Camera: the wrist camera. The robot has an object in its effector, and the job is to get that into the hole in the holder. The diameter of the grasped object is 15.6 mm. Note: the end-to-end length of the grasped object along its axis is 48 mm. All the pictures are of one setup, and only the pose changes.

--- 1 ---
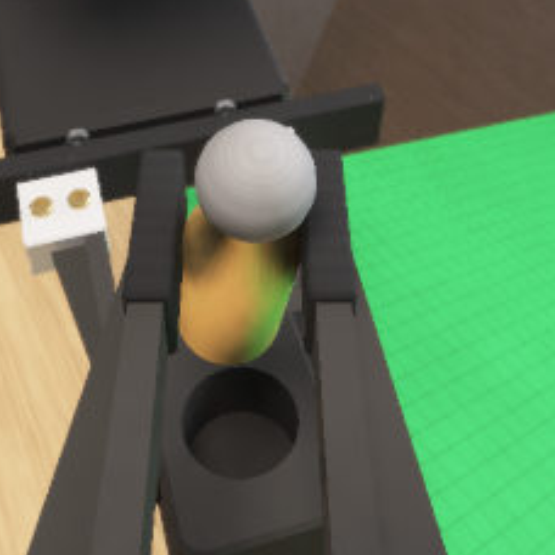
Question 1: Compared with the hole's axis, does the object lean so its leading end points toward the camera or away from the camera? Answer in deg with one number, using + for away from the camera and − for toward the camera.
14
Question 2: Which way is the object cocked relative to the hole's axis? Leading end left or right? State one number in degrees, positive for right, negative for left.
-5
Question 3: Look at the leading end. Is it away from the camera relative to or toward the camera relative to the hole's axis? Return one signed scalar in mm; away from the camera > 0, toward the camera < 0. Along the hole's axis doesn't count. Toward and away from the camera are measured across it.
5.0
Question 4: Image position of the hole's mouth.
[240, 420]

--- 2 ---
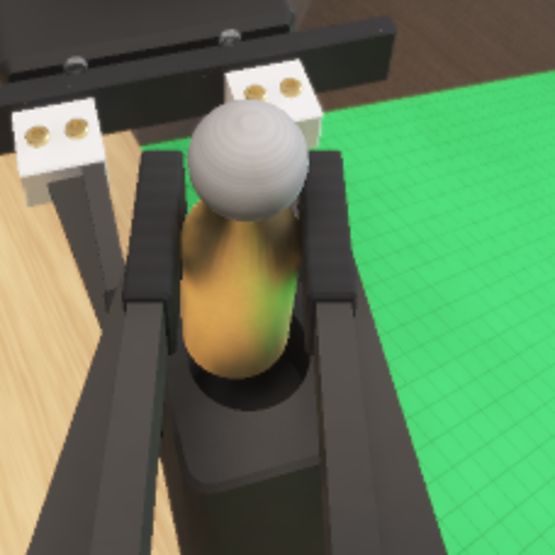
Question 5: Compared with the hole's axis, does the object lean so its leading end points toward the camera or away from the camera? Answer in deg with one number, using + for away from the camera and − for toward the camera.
5
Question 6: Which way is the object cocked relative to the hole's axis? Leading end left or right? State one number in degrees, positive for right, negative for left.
-2
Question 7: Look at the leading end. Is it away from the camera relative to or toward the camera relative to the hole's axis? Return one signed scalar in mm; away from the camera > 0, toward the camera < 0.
0.0
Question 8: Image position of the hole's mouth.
[248, 351]

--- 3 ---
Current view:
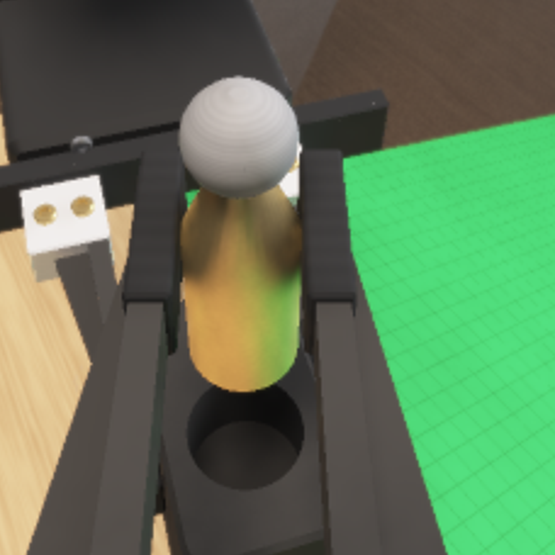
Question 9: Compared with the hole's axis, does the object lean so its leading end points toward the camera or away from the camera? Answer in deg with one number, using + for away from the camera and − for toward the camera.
0
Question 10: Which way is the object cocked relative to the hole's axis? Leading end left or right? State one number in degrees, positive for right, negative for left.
0
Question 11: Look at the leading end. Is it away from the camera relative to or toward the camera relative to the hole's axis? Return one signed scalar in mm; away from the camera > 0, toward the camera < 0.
0.0
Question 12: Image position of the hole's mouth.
[245, 430]

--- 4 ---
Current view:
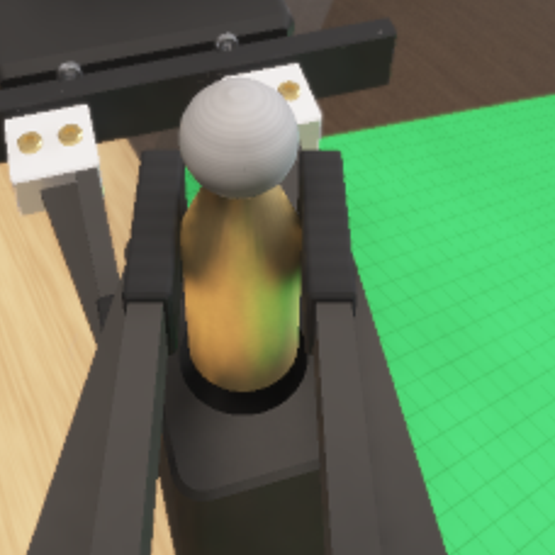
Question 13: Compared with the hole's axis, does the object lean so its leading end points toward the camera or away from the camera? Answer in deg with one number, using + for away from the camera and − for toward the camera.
0
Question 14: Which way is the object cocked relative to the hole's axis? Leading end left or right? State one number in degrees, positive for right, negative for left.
0
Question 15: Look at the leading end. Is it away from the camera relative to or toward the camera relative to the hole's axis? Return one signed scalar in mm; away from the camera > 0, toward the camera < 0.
0.0
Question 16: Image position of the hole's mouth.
[243, 354]

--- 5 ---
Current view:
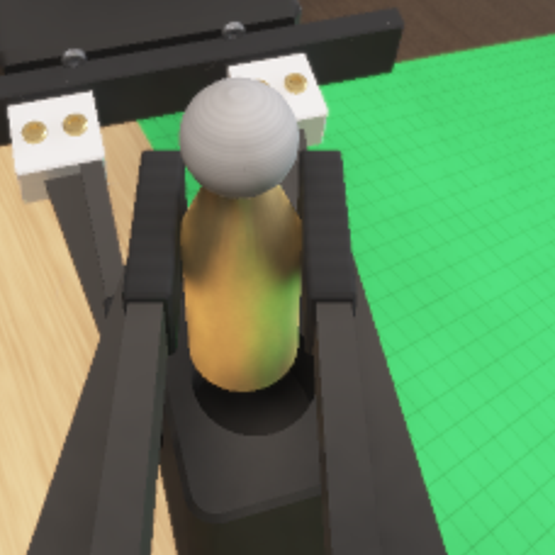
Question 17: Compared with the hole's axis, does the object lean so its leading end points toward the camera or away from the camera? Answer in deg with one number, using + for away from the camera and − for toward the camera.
-5
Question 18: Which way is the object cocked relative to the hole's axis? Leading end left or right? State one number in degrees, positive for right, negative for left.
2
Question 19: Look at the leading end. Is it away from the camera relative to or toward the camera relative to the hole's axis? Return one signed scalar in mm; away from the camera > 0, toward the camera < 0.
1.0
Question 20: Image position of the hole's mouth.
[254, 371]
